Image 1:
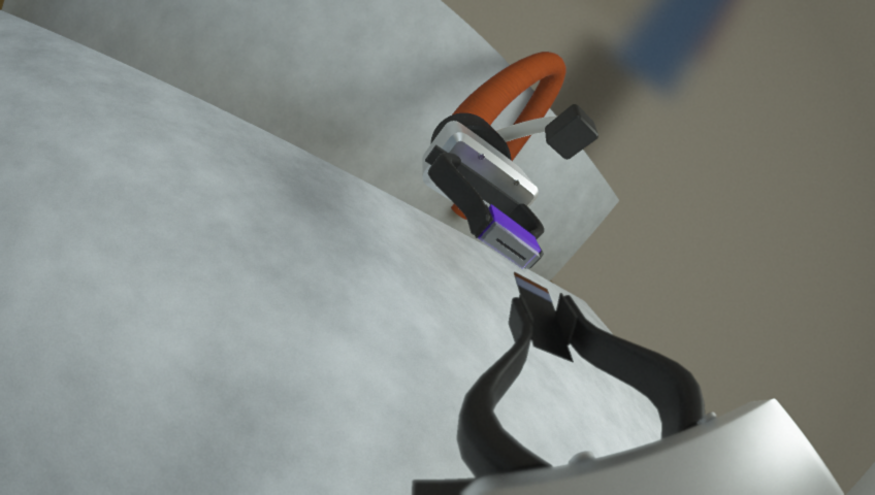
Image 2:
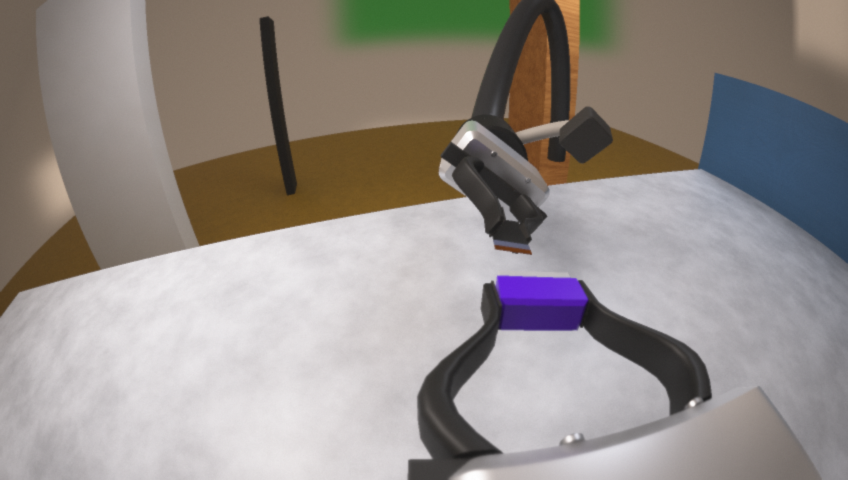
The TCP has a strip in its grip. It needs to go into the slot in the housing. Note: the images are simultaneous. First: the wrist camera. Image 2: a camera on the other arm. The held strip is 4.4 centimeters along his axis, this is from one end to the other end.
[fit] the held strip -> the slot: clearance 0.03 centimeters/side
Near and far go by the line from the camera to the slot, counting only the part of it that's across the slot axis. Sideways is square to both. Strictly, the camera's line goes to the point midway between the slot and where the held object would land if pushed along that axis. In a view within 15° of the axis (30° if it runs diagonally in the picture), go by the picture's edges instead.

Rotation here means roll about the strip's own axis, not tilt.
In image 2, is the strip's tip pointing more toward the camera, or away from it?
Toward
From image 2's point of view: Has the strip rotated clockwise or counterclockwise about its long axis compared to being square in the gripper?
Counterclockwise
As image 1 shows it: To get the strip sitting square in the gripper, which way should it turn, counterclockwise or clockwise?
Counterclockwise
